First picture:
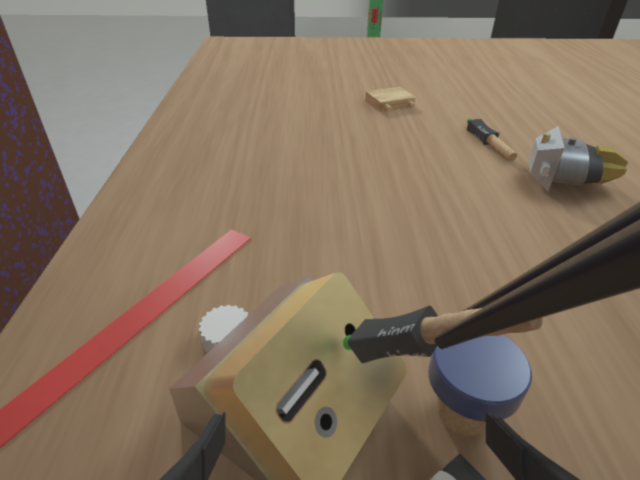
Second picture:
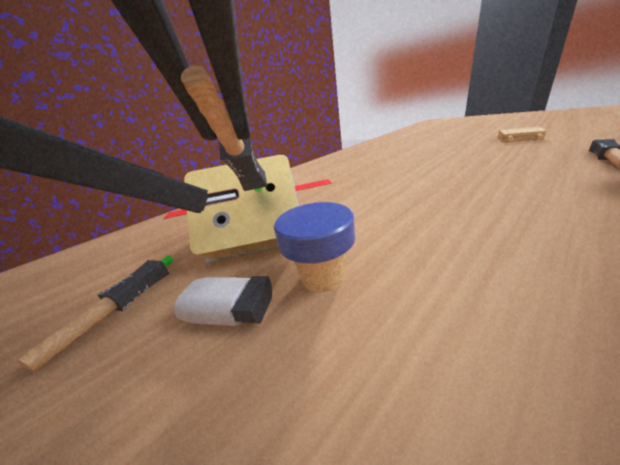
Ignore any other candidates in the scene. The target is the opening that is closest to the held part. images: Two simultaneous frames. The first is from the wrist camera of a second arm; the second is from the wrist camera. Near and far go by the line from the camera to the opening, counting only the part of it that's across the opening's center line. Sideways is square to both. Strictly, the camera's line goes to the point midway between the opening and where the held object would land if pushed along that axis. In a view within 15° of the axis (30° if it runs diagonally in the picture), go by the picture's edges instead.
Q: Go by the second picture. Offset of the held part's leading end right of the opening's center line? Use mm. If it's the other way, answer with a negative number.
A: -8
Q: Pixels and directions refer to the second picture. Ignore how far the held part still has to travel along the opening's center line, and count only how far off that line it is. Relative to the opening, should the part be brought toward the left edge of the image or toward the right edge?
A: It should be brought toward the right edge.
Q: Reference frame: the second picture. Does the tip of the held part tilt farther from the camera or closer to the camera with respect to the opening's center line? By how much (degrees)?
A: Closer, 1°
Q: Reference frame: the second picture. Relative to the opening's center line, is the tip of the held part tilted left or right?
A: Right
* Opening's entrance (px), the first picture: [350, 331]
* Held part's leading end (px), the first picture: [348, 343]
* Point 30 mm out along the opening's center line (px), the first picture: [402, 320]
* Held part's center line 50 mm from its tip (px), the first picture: [444, 328]
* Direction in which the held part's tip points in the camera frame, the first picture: [-0.59, 0.27, 0.76]
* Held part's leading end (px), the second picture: [258, 188]
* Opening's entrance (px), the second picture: [270, 187]
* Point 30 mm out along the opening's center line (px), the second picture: [261, 163]
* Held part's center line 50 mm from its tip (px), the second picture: [229, 138]
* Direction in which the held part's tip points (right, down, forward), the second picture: [0.04, 0.26, 0.96]
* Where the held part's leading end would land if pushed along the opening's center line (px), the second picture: [259, 190]
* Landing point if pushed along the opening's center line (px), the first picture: [342, 344]
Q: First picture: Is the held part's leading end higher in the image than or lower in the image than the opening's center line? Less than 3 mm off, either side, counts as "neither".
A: Lower
